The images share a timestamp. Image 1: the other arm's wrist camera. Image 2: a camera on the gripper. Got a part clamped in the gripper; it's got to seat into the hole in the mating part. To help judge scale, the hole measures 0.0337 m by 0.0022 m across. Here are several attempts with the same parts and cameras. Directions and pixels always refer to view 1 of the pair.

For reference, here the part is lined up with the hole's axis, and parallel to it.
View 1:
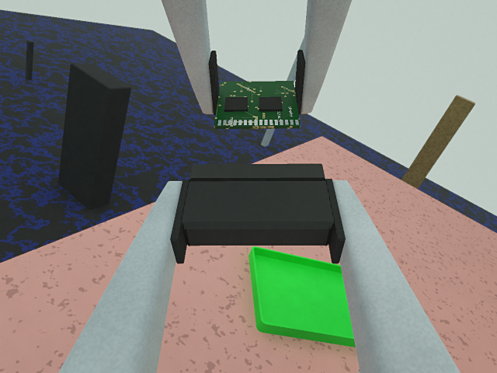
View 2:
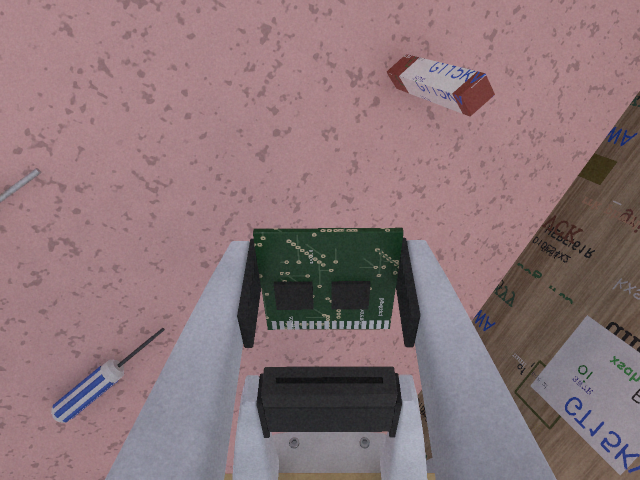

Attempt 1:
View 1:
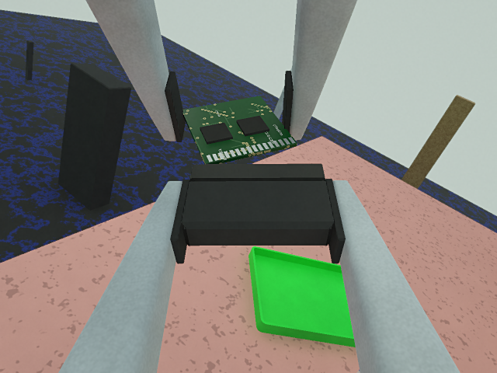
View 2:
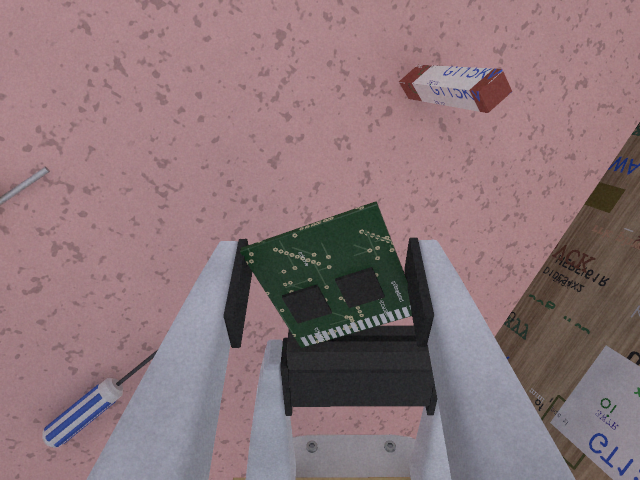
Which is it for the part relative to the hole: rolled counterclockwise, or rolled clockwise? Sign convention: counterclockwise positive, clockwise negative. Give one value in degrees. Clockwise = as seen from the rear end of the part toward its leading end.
+1
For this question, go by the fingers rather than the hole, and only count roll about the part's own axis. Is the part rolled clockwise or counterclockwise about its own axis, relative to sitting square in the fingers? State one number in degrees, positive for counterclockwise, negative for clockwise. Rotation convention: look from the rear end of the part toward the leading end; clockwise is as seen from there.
+1
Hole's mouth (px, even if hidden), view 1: (257, 175)
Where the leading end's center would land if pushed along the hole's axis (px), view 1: (252, 168)
